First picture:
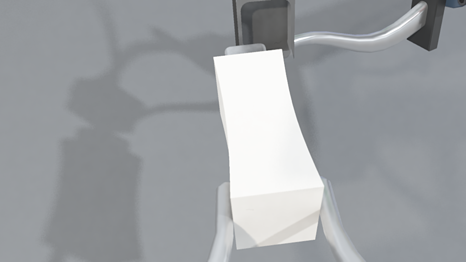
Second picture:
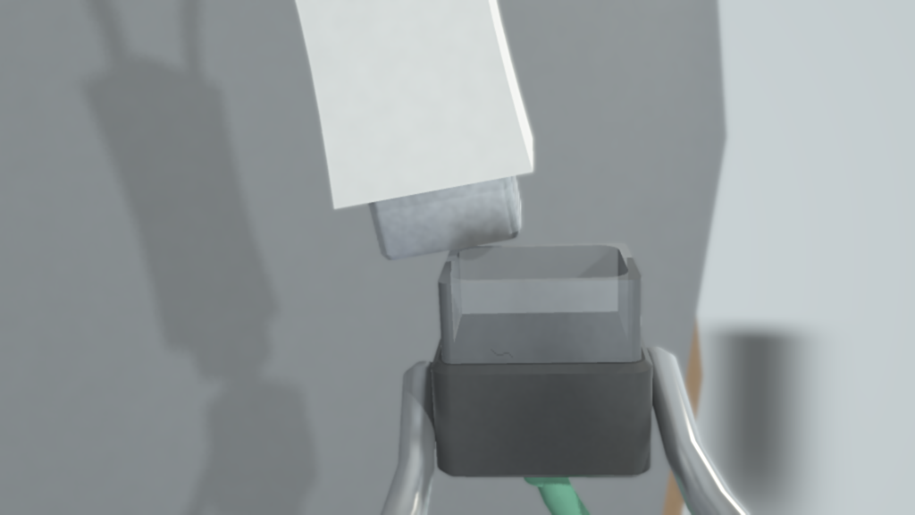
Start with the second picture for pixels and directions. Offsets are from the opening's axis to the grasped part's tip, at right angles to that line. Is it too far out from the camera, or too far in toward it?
Too far out from the camera, 9.0 mm.
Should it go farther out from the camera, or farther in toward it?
Farther in toward the camera, 9.0 mm.
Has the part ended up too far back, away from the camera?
Yes
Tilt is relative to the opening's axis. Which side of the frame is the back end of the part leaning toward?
Left
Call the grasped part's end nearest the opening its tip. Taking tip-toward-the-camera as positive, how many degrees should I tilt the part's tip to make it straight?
4.1 degrees
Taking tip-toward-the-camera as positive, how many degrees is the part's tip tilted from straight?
-4.1 degrees
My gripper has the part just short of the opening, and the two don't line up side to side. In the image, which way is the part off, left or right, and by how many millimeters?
Left, 11.9 mm
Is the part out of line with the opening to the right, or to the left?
left
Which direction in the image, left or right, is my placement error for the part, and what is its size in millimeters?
Left, 11.9 mm
